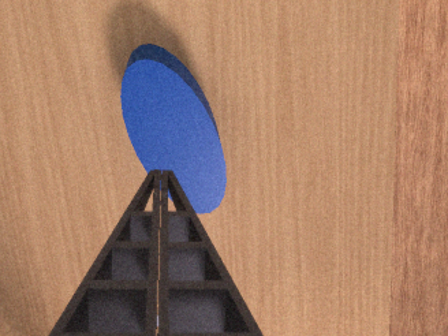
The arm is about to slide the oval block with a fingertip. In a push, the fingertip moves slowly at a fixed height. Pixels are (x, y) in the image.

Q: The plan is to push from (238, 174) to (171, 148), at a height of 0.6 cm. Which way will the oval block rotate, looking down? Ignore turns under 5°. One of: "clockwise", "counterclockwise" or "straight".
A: clockwise
